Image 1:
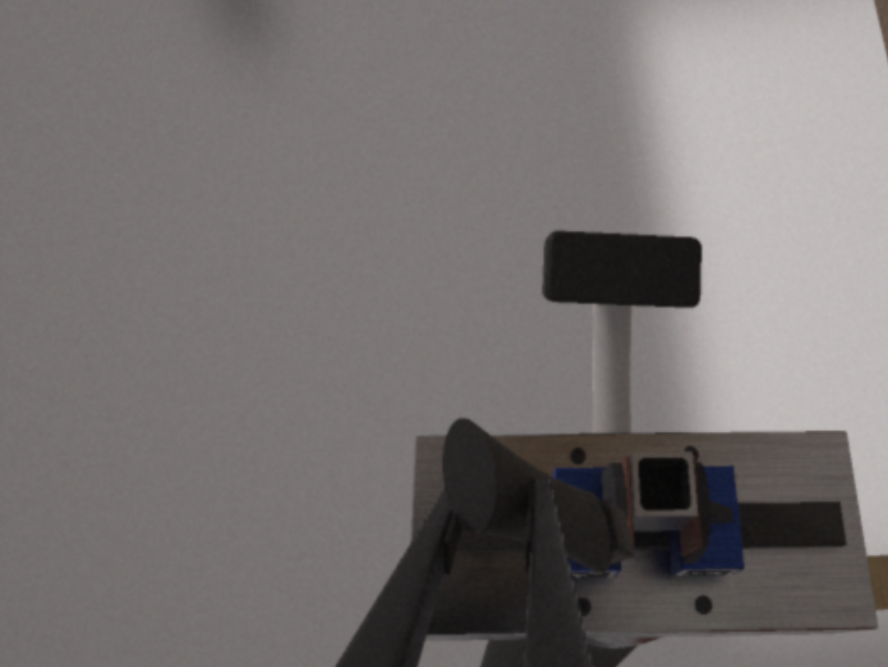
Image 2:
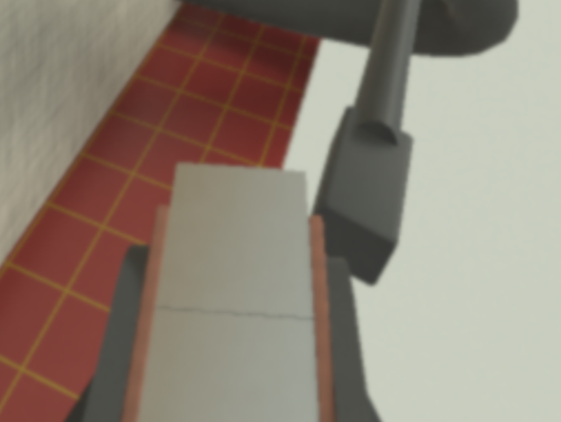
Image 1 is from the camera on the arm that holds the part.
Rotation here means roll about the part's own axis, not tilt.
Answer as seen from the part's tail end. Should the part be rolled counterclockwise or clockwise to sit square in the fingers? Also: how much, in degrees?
clockwise, 11°
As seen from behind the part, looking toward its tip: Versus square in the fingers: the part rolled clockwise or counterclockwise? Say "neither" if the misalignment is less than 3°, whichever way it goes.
counterclockwise
